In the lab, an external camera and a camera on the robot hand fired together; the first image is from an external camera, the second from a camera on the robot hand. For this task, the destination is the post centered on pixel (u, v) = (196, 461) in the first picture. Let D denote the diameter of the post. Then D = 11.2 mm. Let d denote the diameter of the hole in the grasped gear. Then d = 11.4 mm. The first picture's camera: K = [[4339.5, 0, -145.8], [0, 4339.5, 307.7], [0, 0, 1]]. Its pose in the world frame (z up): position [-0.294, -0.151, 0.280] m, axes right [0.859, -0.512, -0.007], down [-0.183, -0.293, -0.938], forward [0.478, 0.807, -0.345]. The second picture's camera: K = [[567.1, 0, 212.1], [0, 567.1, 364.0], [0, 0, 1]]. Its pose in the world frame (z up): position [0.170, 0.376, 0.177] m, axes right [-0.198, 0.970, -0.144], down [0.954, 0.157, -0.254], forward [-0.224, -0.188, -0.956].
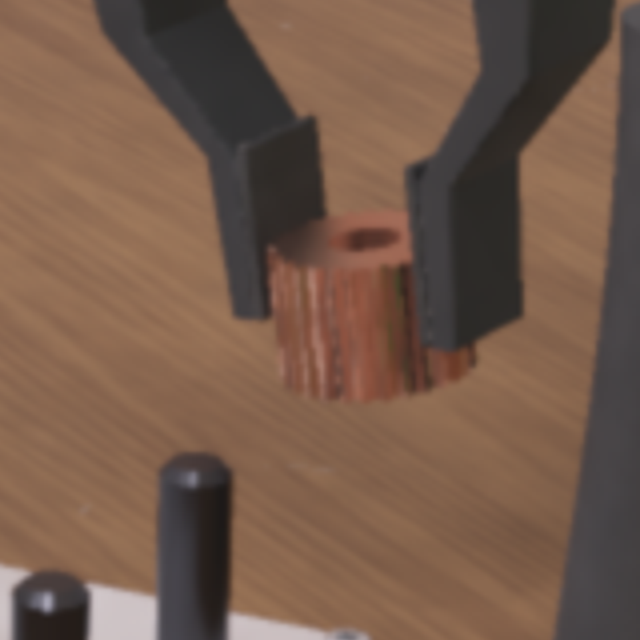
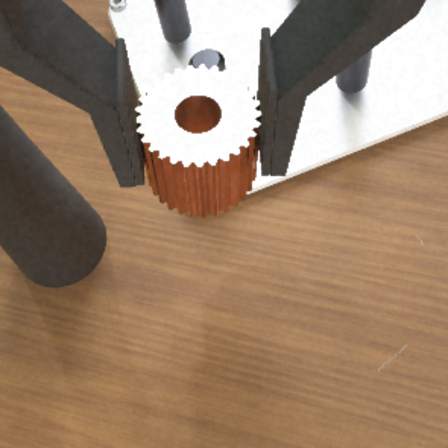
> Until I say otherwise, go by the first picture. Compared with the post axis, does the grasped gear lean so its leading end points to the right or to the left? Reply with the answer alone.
Right
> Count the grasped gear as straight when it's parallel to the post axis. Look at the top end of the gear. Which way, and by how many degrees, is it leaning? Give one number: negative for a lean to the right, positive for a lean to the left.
+7°
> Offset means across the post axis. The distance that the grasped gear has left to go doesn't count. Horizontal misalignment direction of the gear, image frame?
right
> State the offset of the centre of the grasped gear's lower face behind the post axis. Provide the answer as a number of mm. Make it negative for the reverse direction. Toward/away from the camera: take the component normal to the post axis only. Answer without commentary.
29
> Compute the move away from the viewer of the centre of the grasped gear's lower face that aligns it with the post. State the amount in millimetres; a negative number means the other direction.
-29
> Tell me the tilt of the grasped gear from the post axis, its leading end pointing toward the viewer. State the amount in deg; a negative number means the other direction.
2
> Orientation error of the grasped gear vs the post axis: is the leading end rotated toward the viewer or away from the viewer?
Toward
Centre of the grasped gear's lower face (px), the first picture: [378, 369]
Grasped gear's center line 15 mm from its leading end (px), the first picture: [369, 275]
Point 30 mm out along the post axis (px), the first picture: [200, 268]
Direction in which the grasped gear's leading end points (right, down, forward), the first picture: [0.13, 0.94, 0.30]
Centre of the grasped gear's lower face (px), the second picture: [202, 170]
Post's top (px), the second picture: [205, 59]
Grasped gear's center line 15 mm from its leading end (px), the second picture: [199, 131]
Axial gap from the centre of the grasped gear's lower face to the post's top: 4 mm
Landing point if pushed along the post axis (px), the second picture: [204, 178]
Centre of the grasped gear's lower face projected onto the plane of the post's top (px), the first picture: [377, 394]
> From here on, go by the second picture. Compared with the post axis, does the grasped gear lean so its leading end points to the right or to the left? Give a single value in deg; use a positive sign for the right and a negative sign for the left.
-7
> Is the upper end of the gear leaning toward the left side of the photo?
No
